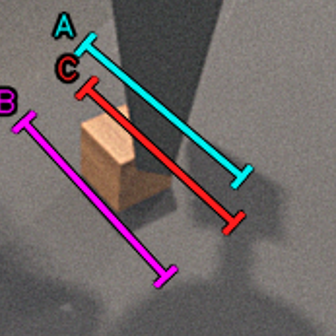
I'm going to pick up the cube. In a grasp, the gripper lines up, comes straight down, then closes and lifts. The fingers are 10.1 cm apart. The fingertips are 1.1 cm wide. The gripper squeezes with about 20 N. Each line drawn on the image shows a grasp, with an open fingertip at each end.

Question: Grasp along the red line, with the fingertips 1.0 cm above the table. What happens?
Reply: It's held firmly, and lifts cleanly.
